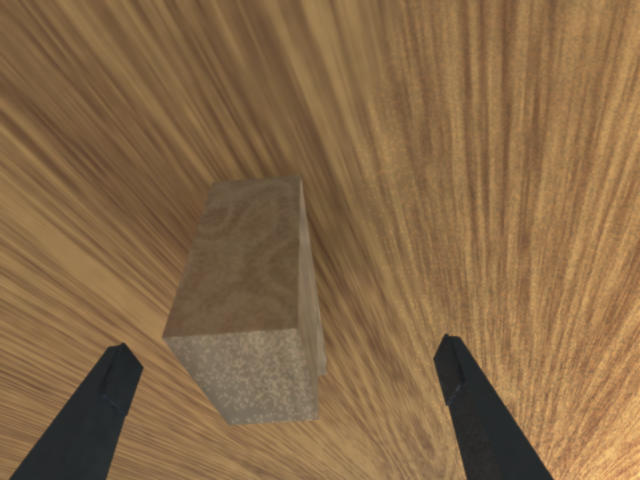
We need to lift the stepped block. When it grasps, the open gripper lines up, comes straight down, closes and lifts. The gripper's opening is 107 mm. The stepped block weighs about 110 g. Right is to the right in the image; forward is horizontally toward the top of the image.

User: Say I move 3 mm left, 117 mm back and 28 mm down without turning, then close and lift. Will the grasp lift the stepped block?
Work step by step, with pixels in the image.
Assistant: Open fingertips: (212, 402) and (379, 397)
Their height above the table: 25 mm
Way in: clear.
Between the pads: nothing. They close 12 mm short of it.
Answer: No.
